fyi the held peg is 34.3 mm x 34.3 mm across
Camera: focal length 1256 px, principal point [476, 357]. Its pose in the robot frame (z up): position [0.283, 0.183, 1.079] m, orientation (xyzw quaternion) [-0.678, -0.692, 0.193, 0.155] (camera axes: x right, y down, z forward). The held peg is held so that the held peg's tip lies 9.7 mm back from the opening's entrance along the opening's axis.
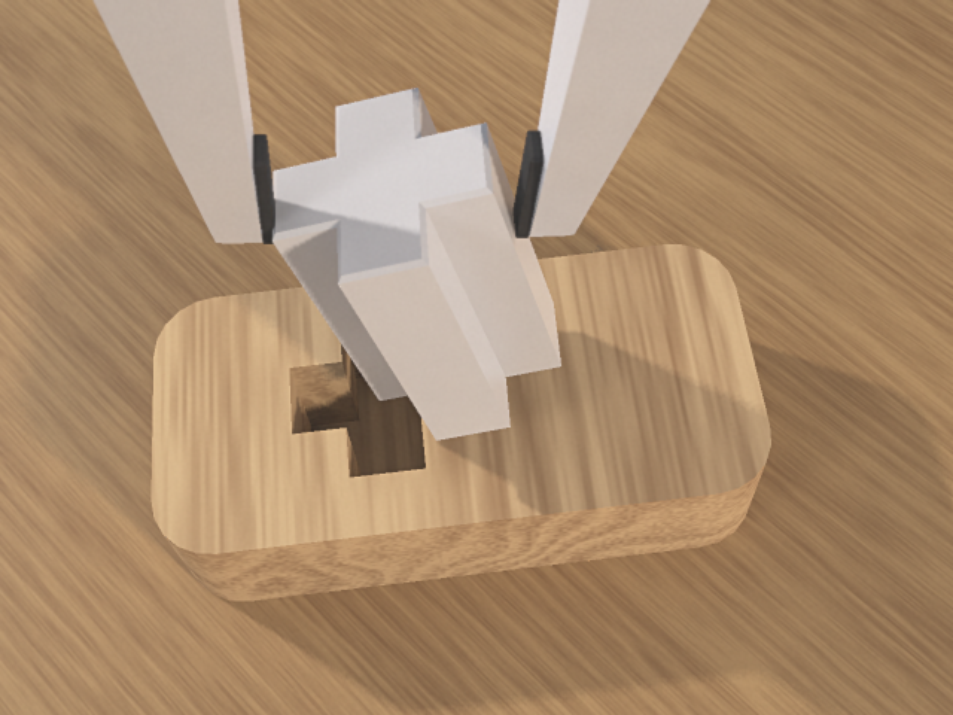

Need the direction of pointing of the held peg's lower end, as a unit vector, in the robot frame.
[0.02, 0.20, -0.98]
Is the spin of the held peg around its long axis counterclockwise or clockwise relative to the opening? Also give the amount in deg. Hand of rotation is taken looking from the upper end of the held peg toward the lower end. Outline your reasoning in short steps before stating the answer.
Across its lower end, its midline runs from [384, 370] to [554, 337]
Matched to the opening, that would run from [384, 372] to [553, 335]
So it's rolled about 2° clockwise
So: 2° clockwise
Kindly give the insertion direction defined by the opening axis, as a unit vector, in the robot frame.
[0.00, 0.00, -1.00]
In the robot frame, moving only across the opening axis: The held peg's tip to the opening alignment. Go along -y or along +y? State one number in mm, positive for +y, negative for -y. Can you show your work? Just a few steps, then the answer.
Move right ≈ -17.3 mm, along [-0.21, 0.98, 0.00]
Move to the far side ≈ 1.0 mm, along [-0.98, -0.21, 0.00]
y: -17.3 × 0.98 + 1.0 × -0.21 = -17.2 mm
So: -17.2
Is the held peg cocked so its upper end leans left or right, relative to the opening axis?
Left
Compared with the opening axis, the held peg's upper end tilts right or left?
Left
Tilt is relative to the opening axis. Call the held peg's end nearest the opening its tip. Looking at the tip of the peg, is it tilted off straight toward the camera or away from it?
Toward
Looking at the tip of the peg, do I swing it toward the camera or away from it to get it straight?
Away
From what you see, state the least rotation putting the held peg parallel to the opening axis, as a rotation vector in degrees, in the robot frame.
[-12, 1, 0]
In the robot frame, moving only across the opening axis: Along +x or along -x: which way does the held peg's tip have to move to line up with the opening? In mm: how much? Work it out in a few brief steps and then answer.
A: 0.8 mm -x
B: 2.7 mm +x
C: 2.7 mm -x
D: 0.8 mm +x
Move right ≈ -17.3 mm, along [-0.21, 0.98, 0.00]
Move to the far side ≈ 1.0 mm, along [-0.98, -0.21, 0.00]
x: -17.3 × -0.21 + 1.0 × -0.98 = 2.7 mm
So: B
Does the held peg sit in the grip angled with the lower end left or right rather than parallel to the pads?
Right
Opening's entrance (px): [380, 389]
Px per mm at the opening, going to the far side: 4.6
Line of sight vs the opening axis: 28°
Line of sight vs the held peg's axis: 34°
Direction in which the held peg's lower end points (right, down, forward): [0.25, 0.49, 0.84]
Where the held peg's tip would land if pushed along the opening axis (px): [470, 378]
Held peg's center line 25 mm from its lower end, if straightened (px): [460, 282]
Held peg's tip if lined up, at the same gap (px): [374, 365]
